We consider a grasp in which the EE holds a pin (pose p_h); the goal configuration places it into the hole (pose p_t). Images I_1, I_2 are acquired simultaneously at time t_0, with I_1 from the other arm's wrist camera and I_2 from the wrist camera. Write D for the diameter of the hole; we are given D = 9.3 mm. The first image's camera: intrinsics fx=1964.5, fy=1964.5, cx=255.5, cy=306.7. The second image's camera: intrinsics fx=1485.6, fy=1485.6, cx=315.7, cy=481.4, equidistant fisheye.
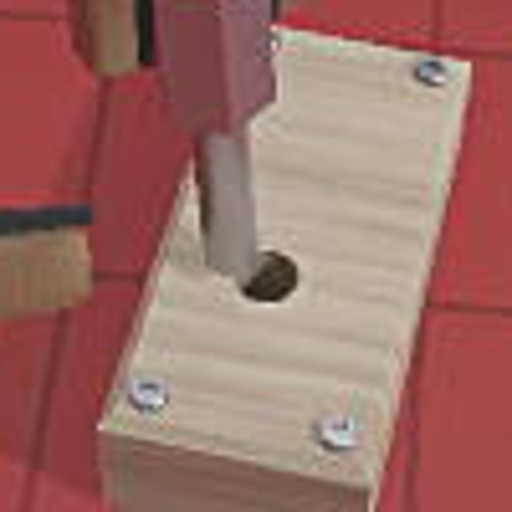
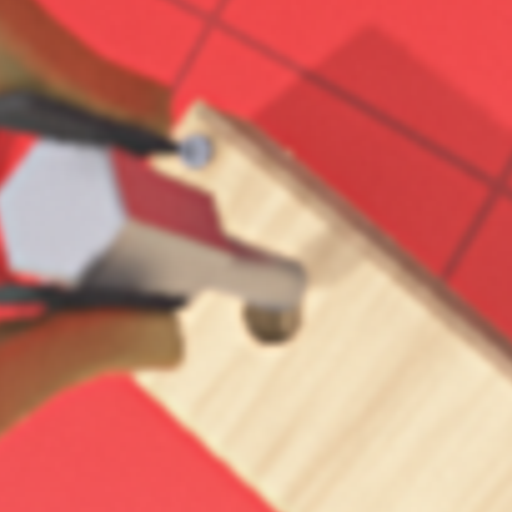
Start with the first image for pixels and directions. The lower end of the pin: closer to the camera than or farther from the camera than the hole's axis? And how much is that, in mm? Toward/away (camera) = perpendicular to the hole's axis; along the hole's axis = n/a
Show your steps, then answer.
The first image: tip at (231, 257), hole at (265, 276)
The second image: tip at (285, 284), hole at (272, 313)
Let g be the gap along the axis, d the offset away from the first image's camera, and s the offset to the right in the first image
s ≈ -4.7 mm
In the first image it looks 2.4 mm out along the axis: 0.61 g + 0.79 d + 0.01 s = 2.4
In the second image it looks -1.4 mm out along the axis: 0.36 g - 0.86 d + 0.37 s = -1.4
Solving: g = 2.9 mm, d = 0.8 mm
So: farther, 0.8 mm
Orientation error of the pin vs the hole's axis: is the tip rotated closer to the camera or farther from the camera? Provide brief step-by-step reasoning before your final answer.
If it were straight, the pin would be seen about 38° from end-on
It's seen about 35° from end-on
Its rear end leans 38 - 35 = 3° closer to the camera, so its tip points farther from the camera
So: farther
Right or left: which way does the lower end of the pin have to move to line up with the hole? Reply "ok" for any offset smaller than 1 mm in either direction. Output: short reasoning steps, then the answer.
Tip at (231, 257), hole at (265, 276)
Gap along the axis ≈ 3.0 mm
Pushed straight in, it lands at (231, 270)
Its miss has a component of 34.4 px left
Scale that way ≈ 7.26 px/mm
Offset = 34.4 / 7.26 = 4.7 mm
So: right
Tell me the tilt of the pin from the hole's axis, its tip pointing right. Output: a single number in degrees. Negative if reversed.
4
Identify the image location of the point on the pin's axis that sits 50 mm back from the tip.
(207, 7)
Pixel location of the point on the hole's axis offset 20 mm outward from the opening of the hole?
(269, 182)
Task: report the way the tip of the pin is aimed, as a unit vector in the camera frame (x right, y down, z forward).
[0.05, 0.56, 0.83]
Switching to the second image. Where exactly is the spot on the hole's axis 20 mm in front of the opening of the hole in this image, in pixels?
(215, 309)
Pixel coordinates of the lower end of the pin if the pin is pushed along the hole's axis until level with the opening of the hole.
(292, 285)
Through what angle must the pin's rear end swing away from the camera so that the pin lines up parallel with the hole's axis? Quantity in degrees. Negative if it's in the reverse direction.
-1
